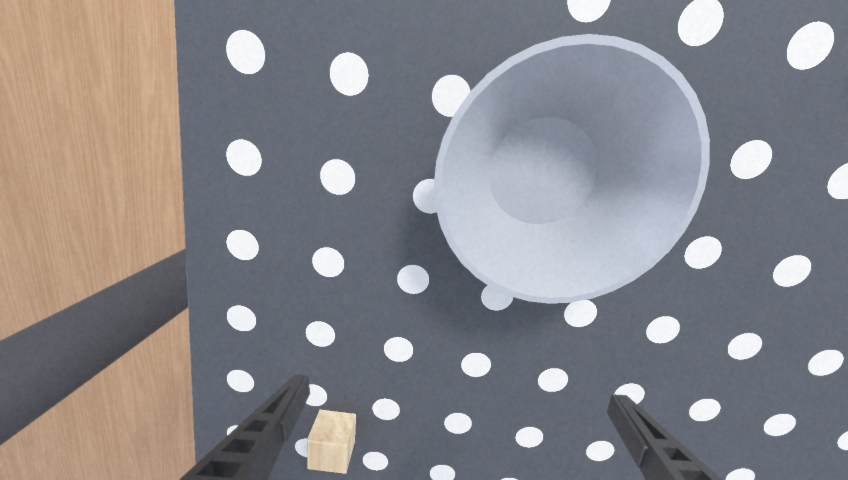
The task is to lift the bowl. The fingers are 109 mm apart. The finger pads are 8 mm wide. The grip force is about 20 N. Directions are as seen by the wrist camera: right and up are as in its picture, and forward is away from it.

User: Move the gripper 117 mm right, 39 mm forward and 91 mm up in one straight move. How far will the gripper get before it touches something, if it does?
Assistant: All the way
